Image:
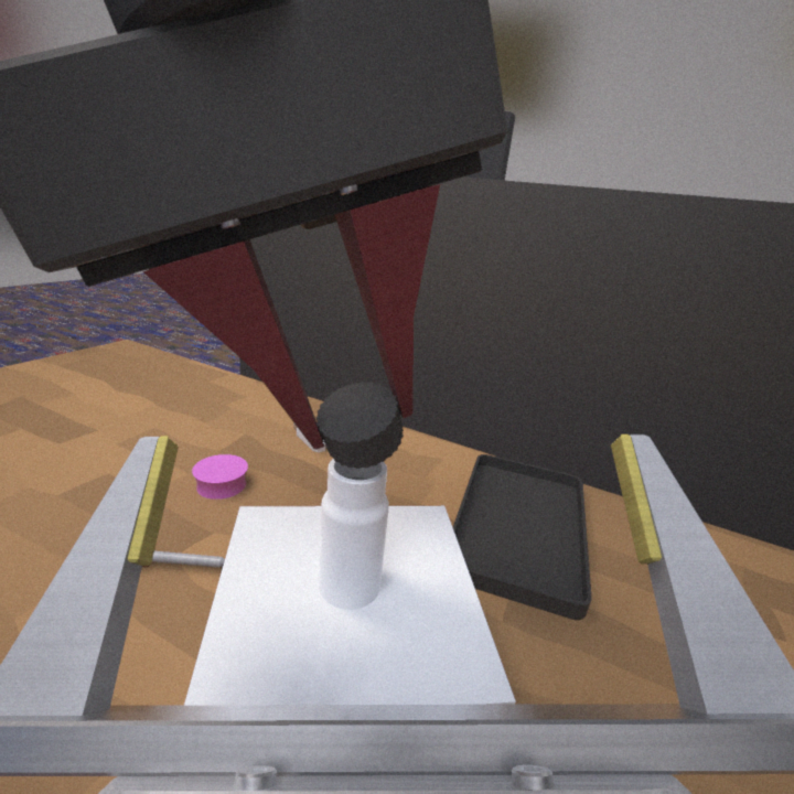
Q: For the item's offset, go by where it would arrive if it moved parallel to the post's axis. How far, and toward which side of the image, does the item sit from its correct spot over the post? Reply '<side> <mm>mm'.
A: right 2mm

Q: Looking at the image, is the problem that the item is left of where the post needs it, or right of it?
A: It's right of it.

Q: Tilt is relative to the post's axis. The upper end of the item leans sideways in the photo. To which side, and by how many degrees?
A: Left, 15°

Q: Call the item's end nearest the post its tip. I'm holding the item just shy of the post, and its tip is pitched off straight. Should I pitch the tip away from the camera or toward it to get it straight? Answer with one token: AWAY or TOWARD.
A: TOWARD

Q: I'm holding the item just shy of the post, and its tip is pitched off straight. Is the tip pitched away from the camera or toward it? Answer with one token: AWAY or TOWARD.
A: AWAY
